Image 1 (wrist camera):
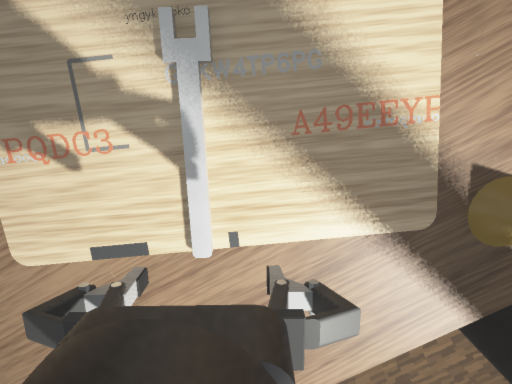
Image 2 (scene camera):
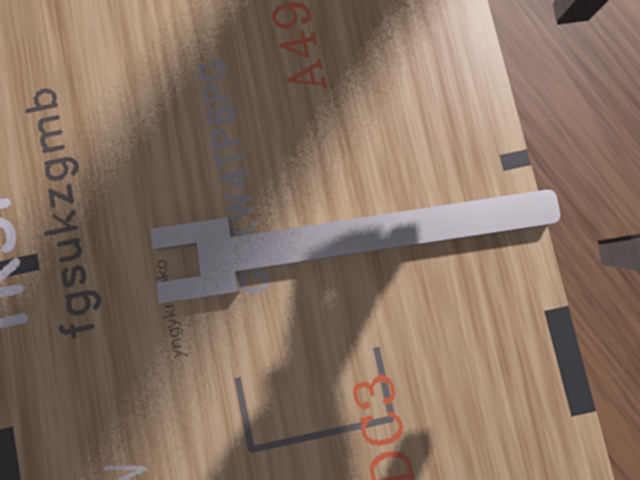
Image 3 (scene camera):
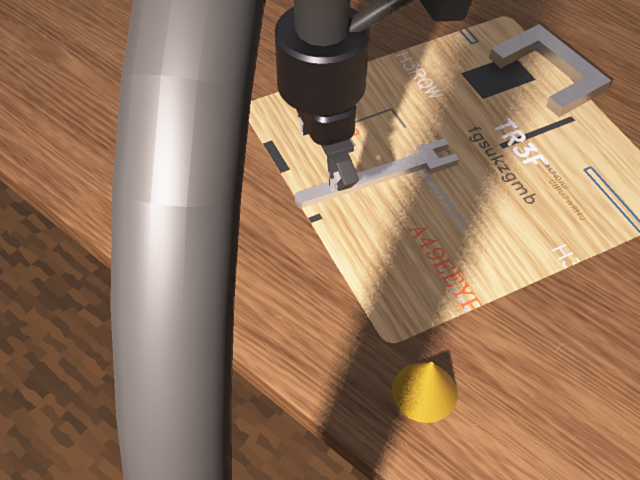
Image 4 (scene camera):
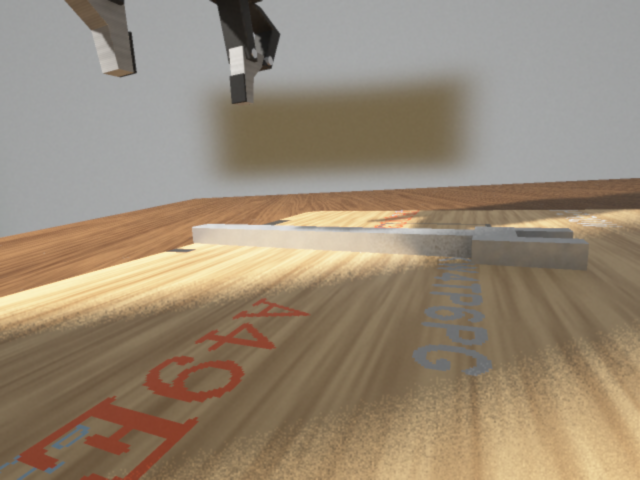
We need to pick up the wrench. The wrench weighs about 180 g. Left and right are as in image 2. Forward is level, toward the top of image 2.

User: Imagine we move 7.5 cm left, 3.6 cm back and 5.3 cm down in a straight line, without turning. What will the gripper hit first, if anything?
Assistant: Nothing
